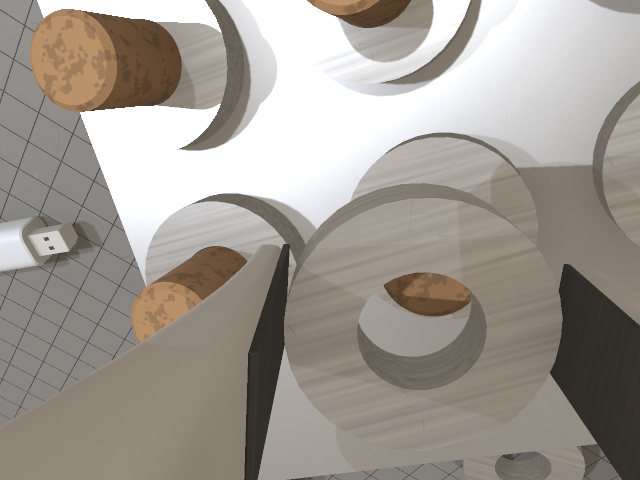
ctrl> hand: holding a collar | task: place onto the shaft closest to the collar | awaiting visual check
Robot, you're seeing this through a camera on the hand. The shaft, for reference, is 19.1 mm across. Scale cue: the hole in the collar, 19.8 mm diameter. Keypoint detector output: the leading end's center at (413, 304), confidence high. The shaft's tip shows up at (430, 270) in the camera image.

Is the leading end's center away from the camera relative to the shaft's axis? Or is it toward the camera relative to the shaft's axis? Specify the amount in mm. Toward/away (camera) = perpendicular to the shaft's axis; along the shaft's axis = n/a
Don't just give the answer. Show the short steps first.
Leading end at (413, 304), shaft at (430, 270)
Gap along the axis ≈ 8.0 mm
Pushed straight on, it lands at (417, 288)
Its miss has a component of 20.9 px away from the camera
Scale that way ≈ 5.17 px/mm
Offset = 20.9 / 5.17 = 4.0 mm
So: 4.0 mm away
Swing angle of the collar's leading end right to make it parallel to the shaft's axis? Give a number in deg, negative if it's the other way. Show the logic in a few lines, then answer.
Leading end at (413, 304)
10 mm back along its center line: (420, 330)
If it were straight, that would be at (407, 328)
The difference has a component of 13.5 px right
At about 6.57 px/mm, that's 13.5 / 6.57 = 2.1 mm
Its back end leans asin(2.1 / 10) = 12° that way, so its leading end points left
So: +12
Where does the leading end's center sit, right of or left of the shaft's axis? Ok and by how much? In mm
1.6 mm left
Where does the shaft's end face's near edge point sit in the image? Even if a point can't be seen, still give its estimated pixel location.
(440, 227)
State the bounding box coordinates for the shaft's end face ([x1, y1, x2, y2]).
[385, 227, 476, 312]
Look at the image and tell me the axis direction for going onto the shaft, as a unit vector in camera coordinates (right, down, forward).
[0.24, -0.27, 0.93]
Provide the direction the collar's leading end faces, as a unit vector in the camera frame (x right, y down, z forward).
[0.03, -0.29, 0.96]
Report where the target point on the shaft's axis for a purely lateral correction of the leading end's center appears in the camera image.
(427, 285)
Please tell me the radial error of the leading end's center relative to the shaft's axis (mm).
4.3
